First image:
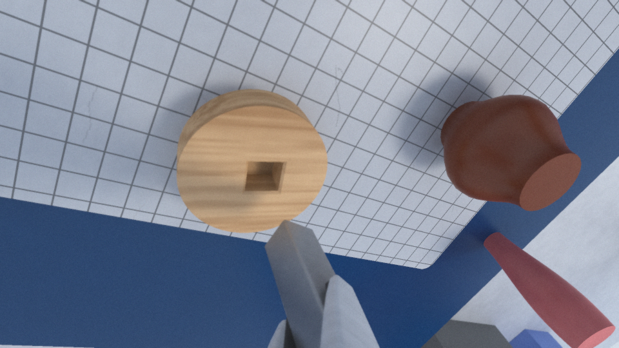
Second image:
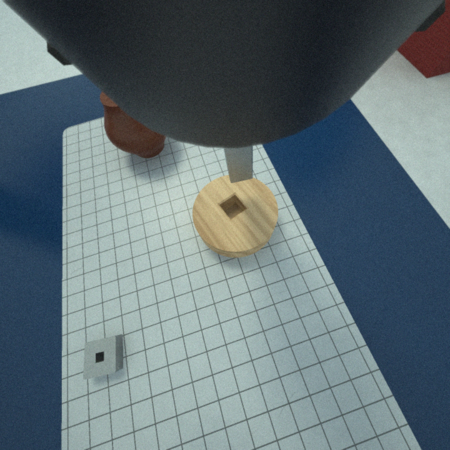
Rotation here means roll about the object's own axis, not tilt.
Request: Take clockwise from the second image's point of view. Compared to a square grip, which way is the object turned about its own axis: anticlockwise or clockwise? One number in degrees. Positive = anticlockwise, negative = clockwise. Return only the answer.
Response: 9.5
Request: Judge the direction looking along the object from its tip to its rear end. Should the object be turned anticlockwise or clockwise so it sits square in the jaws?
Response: Anticlockwise
